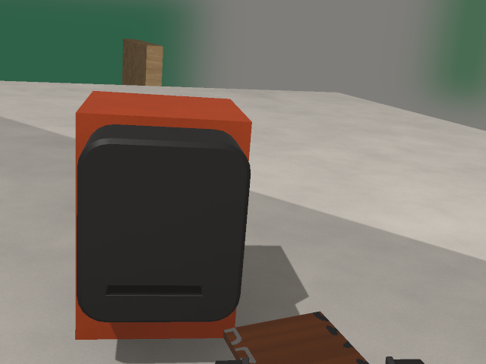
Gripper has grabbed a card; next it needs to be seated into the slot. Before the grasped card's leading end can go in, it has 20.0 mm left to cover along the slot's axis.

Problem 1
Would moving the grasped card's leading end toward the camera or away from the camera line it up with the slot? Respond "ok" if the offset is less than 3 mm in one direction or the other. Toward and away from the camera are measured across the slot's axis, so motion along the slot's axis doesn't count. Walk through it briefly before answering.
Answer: Leading end at (272, 323), slot at (155, 290)
Gap along the axis ≈ 20.0 mm
Pushed straight in, it lands at (257, 285)
Its miss has a component of 16.7 px away from the camera
Scale that way ≈ 3.47 px/mm
Offset = 16.7 / 3.47 = 4.8 mm
Answer: Toward
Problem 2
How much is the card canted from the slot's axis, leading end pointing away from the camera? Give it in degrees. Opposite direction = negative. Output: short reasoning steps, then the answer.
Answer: Leading end at (272, 323)
10 mm back along its center line: (290, 346)
If it were straight, that would be at (282, 347)
The difference has a component of 1.8 px away from the camera
At about 4.03 px/mm, that's 1.8 / 4.03 = 0.4 mm
Its rear end leans asin(0.4 / 10) = 2° that way, so its leading end points toward the camera
Answer: -2
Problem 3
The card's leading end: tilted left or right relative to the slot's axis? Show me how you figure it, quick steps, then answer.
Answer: Leading end at (272, 323)
10 mm back along its center line: (290, 346)
If it were straight, that would be at (282, 347)
The difference has a component of 8.1 px right
At about 4.63 px/mm, that's 8.1 / 4.63 = 1.7 mm
Its rear end leans asin(1.7 / 10) = 10° that way, so its leading end points left
Answer: Left
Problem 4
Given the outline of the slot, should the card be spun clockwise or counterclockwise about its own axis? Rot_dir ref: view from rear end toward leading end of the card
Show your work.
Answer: Across its leading end, its midline runs from (223, 333) to (319, 314)
Matched to the slot, that would run from (223, 328) to (319, 318)
So it's rolled about 5° counterclockwise
Answer: Clockwise
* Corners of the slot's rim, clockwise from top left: (106, 285), (203, 286), (202, 295), (106, 295)
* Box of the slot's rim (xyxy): [106, 285, 203, 295]
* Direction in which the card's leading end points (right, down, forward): [-0.33, -0.28, 0.90]
